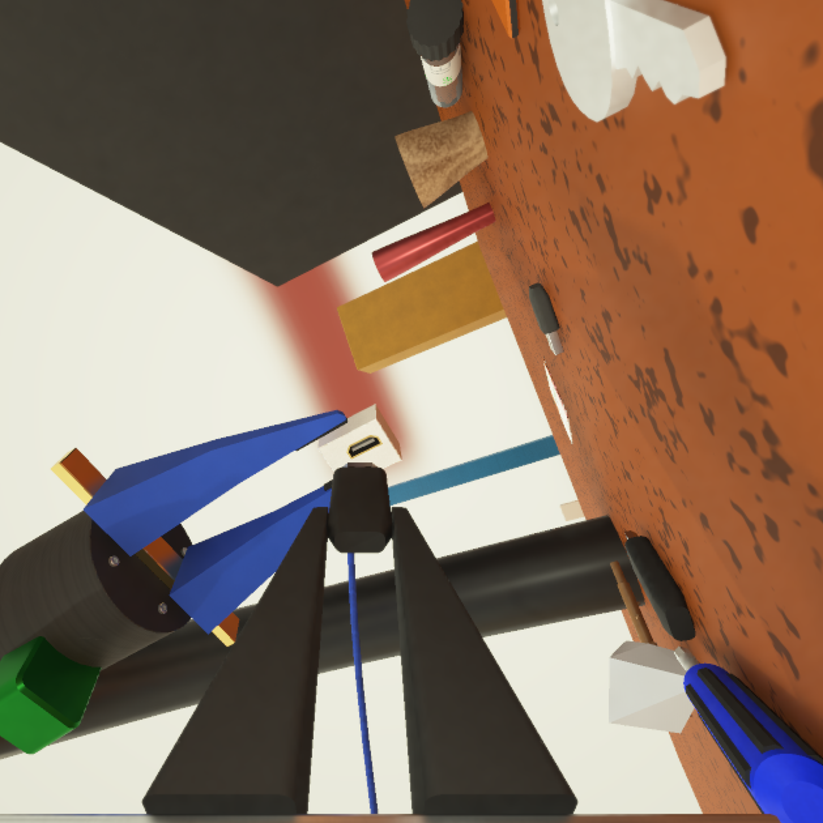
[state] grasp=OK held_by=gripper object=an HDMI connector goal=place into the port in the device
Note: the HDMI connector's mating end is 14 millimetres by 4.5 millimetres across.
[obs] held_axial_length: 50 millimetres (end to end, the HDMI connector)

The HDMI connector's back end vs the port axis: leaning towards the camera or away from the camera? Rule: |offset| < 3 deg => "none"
towards

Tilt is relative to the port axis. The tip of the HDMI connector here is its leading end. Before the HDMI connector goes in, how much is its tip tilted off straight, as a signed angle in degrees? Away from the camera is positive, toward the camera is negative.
+6°

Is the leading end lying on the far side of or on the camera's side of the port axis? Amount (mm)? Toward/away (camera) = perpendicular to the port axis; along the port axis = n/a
4.6 mm to the camera's side

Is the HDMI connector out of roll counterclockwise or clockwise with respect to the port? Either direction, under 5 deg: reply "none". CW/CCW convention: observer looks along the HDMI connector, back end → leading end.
clockwise

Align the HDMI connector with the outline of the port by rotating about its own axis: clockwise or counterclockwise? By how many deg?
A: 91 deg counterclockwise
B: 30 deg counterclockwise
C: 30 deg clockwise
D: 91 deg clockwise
B

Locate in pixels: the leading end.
(359, 467)

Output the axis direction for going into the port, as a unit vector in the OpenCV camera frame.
[0.00, -0.42, 0.91]

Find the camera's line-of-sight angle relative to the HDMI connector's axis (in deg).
26

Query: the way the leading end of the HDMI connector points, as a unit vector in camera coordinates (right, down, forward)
[0.00, -0.33, 0.95]

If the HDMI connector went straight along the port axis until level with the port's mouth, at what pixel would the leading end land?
(359, 436)

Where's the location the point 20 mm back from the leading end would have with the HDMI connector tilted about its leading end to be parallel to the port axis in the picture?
(360, 497)
